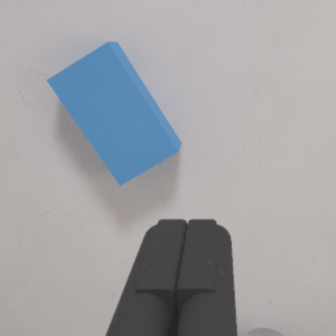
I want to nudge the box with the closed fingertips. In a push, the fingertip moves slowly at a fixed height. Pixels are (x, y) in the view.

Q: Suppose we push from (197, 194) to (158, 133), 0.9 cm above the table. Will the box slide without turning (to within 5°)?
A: No.
